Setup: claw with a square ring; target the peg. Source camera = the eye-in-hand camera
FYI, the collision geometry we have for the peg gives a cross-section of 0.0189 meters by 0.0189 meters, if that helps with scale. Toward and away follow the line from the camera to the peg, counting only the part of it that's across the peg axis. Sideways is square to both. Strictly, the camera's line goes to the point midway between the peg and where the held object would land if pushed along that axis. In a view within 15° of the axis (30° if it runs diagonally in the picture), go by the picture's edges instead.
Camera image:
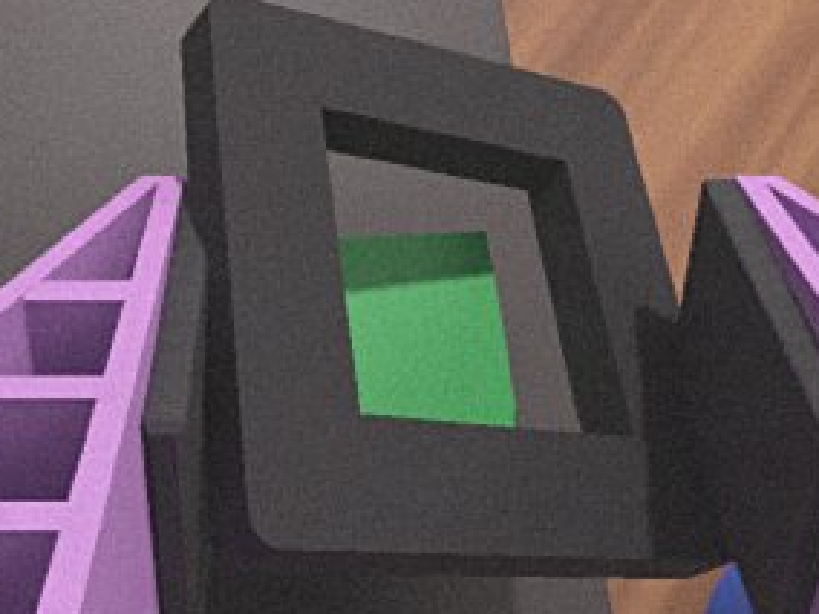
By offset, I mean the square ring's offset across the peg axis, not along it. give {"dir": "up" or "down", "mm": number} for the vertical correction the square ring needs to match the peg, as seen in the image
{"dir": "down", "mm": 1.7}

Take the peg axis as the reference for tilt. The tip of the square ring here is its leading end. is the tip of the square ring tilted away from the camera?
no

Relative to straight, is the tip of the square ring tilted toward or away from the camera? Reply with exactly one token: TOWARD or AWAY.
TOWARD

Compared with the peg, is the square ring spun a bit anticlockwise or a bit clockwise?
clockwise

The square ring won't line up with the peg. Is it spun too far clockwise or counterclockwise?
It's spun 6° too far clockwise.

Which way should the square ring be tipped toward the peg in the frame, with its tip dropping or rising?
rising

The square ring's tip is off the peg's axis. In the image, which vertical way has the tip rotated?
Down
